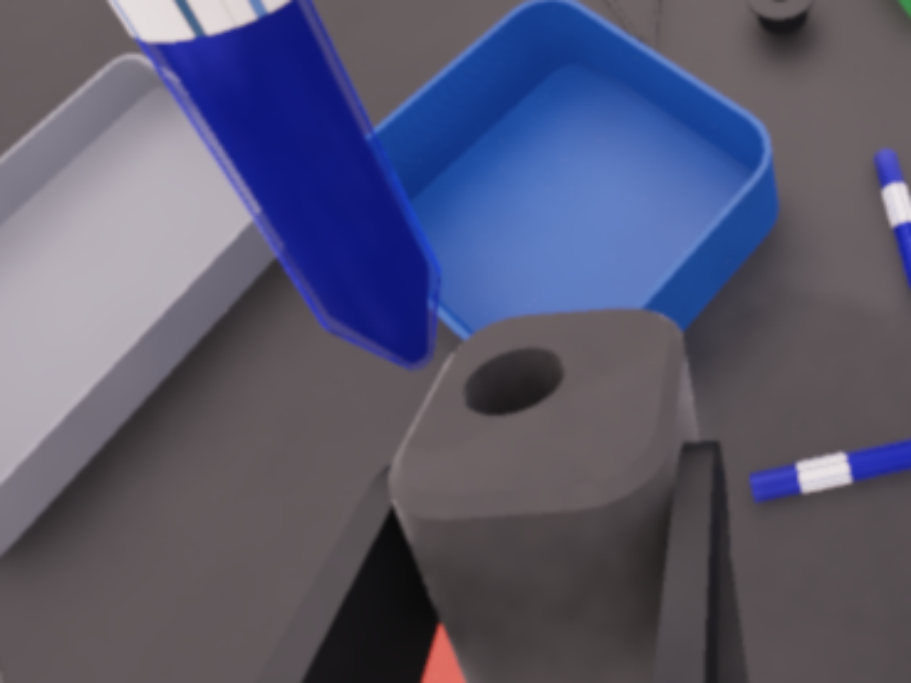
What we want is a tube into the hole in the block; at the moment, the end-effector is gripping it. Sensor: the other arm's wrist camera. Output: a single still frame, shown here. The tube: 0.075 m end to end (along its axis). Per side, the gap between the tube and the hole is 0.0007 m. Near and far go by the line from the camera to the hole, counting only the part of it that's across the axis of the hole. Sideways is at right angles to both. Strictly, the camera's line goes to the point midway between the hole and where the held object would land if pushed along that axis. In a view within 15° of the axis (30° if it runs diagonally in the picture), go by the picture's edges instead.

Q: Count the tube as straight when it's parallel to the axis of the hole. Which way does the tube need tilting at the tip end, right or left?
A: Left

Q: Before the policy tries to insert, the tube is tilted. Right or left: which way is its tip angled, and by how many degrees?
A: Right, 6 degrees

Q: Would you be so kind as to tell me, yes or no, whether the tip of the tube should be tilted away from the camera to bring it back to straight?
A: No

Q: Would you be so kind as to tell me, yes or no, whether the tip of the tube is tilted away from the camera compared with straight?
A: Yes

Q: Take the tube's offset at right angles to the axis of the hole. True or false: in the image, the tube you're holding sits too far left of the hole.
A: True

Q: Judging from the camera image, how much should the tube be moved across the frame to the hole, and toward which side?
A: 8 mm toward the right

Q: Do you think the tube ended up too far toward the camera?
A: Yes
